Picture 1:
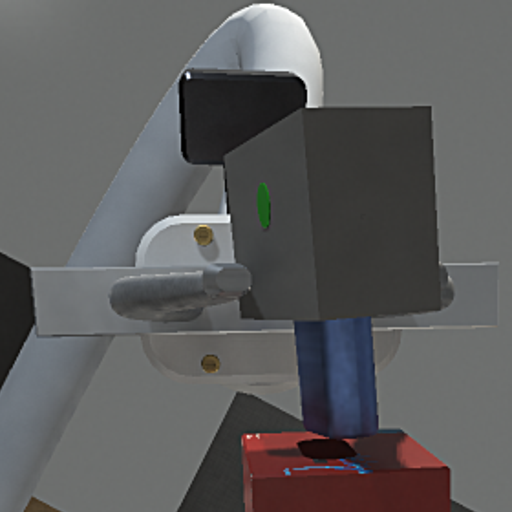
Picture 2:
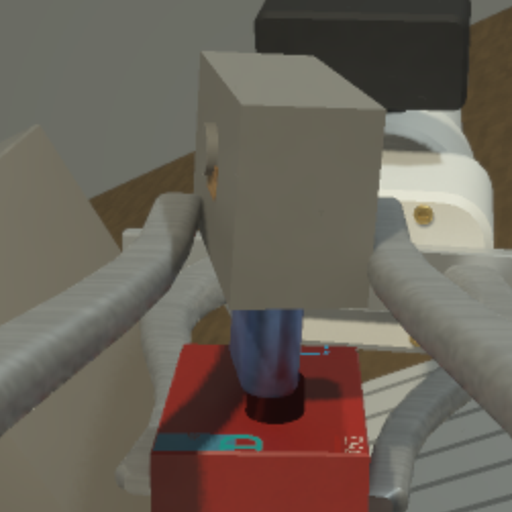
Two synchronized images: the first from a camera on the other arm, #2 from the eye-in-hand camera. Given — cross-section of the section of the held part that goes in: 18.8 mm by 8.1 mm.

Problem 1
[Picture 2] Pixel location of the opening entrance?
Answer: (276, 394)
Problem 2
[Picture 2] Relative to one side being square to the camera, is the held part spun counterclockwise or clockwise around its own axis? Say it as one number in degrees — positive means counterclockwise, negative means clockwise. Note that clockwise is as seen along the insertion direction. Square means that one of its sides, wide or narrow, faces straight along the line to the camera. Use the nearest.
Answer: 12
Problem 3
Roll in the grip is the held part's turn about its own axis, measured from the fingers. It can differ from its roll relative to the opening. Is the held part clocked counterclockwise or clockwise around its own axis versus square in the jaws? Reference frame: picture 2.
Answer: counterclockwise
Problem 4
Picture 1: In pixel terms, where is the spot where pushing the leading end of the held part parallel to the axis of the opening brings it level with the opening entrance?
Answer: (340, 450)
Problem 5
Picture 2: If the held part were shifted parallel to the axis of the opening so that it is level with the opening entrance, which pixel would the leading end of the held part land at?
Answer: (262, 388)
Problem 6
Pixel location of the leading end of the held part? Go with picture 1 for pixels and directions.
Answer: (340, 431)
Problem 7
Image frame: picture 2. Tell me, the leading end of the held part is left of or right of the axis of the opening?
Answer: left
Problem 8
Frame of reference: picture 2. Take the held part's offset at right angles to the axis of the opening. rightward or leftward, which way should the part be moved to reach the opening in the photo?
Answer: rightward
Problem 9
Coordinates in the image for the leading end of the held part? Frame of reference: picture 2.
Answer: (262, 369)
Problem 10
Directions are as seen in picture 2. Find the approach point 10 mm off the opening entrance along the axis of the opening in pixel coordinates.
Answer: (276, 329)
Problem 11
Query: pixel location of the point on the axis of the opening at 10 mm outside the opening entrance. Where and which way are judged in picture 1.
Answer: (324, 385)
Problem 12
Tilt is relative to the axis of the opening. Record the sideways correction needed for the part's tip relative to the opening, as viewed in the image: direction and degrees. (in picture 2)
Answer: Right, 3°
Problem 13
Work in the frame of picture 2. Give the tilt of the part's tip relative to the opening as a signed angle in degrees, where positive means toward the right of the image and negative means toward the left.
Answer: -3°
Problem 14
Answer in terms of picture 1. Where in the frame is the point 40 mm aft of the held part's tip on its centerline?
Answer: (318, 157)
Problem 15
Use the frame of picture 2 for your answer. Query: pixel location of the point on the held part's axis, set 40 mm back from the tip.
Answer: (281, 100)
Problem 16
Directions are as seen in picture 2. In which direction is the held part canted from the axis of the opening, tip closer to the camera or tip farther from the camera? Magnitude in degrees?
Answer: farther, 1°
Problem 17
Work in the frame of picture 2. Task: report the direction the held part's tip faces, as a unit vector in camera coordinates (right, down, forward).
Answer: [-0.08, 0.97, 0.25]
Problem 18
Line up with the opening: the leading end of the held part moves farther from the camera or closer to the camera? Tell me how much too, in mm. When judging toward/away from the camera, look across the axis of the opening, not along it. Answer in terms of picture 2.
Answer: closer, 1.9 mm
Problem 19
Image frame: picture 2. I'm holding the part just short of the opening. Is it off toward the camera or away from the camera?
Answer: It's off away from the camera.
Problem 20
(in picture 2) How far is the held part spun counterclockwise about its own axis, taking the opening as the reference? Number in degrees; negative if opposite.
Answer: 13
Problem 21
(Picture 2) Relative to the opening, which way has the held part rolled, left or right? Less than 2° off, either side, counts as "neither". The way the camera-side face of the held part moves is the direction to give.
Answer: right
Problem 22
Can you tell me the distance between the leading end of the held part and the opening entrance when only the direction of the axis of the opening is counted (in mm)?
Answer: 3.0 mm
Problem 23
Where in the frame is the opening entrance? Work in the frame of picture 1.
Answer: (326, 448)
